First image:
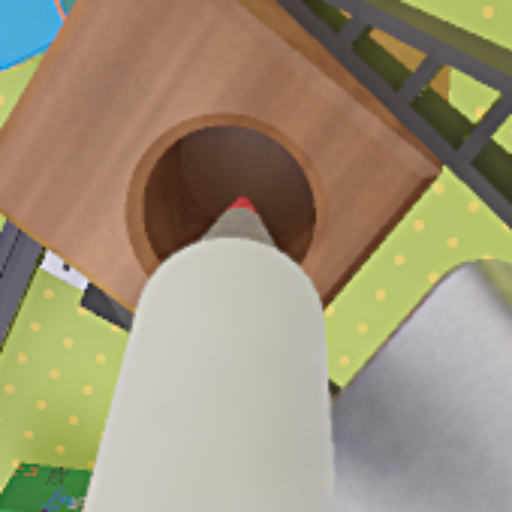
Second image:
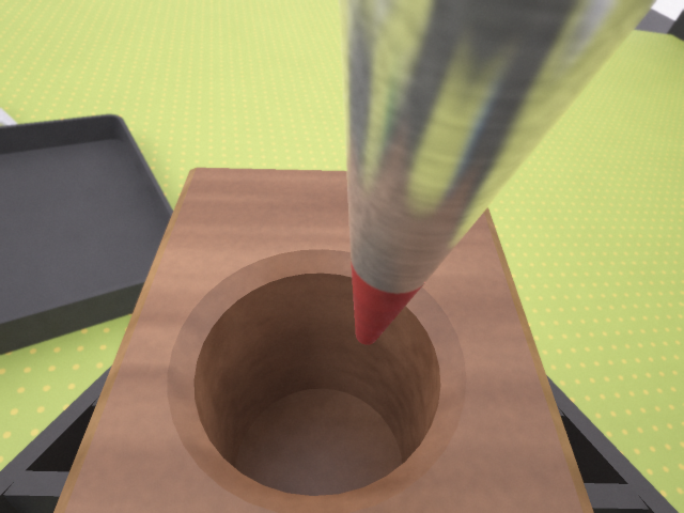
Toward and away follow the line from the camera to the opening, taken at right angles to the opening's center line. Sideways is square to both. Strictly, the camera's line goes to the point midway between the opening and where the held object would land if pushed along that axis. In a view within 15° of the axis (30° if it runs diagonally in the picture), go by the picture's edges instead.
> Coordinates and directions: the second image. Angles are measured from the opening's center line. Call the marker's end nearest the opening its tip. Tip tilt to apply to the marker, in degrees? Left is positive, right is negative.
-5°
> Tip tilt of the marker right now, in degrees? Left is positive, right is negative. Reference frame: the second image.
+5°
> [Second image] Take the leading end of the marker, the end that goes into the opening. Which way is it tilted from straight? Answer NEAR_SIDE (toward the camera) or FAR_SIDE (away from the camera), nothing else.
FAR_SIDE
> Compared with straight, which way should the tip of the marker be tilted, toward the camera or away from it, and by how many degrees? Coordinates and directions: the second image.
Toward the camera, 4°
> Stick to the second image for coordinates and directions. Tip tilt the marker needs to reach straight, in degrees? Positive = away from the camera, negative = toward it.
-4°
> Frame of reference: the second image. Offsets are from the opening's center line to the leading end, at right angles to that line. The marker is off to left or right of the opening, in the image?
Right
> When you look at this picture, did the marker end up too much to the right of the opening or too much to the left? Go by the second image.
right
